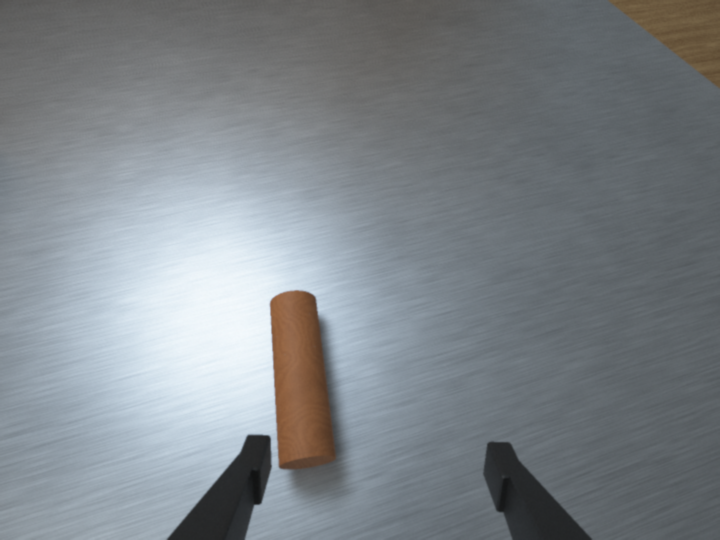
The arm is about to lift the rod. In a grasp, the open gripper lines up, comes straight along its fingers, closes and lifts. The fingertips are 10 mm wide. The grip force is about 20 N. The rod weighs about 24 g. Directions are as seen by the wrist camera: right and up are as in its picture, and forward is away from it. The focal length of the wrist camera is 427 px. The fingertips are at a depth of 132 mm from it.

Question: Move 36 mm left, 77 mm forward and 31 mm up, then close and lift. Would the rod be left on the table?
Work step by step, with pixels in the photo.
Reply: Open fingertips: [230, 321] and [365, 325]
Their height above the table: 25 mm
Way in: clear.
The fingers overlap it by 5 mm from their tips.
They meet a corner or a slope.
That's too steep for friction to hold.
Answer: Yes.

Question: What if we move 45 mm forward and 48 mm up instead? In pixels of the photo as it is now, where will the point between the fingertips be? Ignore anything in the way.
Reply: [373, 293]

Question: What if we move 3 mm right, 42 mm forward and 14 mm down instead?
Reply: [382, 444]

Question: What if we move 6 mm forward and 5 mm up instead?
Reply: [377, 432]

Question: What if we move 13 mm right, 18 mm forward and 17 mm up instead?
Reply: [413, 385]

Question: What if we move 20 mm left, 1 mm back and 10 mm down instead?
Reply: [313, 488]

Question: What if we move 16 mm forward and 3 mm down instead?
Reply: [376, 441]

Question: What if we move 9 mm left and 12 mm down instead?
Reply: [348, 492]

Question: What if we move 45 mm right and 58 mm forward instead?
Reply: [473, 398]
